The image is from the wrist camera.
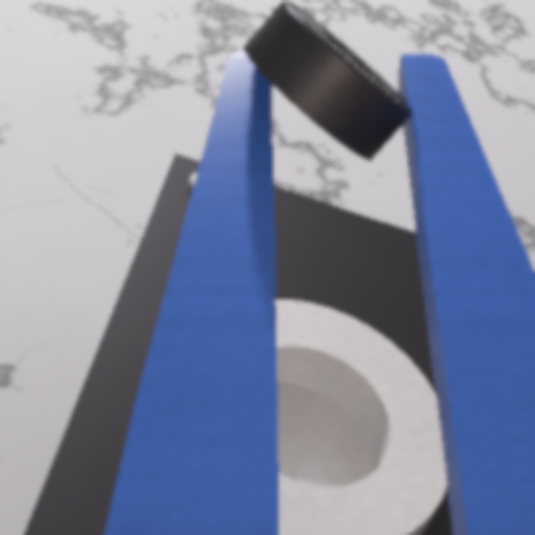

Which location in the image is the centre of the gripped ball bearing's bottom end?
(307, 102)
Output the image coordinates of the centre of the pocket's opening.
(311, 412)
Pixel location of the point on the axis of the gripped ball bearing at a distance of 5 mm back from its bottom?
(340, 64)
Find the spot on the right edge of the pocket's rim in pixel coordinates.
(389, 446)
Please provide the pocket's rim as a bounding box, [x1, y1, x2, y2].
[230, 346, 390, 487]
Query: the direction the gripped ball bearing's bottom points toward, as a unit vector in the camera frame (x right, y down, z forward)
[-0.65, 0.75, 0.08]
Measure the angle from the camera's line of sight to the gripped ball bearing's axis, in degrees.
83
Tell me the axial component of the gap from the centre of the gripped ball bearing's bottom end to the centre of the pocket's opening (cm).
3.25
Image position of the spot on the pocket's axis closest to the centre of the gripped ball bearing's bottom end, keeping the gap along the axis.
(409, 185)
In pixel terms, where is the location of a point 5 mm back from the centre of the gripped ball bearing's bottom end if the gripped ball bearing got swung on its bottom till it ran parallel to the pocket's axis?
(321, 61)
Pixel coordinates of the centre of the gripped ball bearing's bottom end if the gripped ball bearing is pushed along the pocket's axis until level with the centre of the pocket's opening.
(226, 328)
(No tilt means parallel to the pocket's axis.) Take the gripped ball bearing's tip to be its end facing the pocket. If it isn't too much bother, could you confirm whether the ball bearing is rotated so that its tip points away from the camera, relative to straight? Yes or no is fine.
No
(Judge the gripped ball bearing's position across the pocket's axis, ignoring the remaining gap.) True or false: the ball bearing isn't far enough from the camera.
False
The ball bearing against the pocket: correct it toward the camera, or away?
toward the camera
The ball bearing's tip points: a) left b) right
a
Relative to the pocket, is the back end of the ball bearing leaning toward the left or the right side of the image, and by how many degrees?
Toward the right side, 20 degrees
